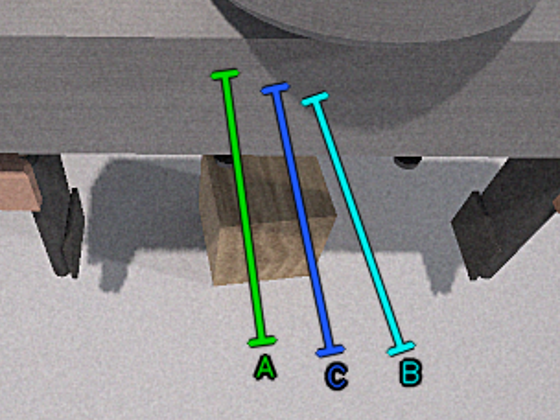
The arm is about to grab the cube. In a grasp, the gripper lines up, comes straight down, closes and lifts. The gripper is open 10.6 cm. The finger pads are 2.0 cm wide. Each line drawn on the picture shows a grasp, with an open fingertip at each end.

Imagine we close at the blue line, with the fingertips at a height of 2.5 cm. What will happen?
It's held firmly, and lifts cleanly.
